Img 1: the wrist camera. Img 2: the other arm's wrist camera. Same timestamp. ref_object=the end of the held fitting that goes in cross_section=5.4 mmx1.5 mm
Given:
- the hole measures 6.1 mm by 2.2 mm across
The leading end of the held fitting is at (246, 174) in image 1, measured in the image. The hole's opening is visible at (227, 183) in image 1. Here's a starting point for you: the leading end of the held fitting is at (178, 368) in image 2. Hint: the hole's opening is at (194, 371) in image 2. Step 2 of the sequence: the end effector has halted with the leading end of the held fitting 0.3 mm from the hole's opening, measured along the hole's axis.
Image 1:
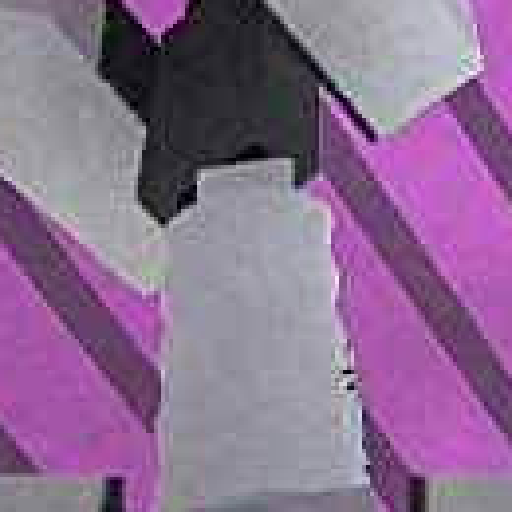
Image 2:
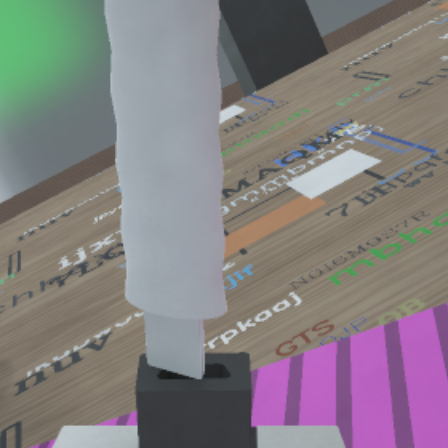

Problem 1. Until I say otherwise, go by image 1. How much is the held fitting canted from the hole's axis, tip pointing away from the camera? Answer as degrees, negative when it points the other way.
-1.5
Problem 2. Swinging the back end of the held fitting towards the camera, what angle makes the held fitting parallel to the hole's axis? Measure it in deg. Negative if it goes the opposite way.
1.5
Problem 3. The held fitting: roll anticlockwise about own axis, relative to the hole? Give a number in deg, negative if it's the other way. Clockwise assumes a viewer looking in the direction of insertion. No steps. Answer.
-30.1
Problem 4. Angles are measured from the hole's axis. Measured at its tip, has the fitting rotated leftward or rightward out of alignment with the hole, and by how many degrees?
Leftward, 2.7°
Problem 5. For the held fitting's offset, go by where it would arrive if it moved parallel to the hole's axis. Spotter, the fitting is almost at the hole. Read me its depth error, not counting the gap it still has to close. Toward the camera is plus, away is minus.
+0.8 mm
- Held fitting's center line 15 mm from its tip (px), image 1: (250, 320)
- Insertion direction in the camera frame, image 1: [-0.03, -0.37, 0.93]
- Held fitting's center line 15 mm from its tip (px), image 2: (170, 198)
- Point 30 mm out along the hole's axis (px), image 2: (185, 5)
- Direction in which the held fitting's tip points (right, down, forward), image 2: [0.02, 0.93, 0.37]
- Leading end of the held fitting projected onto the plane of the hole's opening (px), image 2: (178, 370)
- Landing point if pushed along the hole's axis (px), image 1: (246, 172)
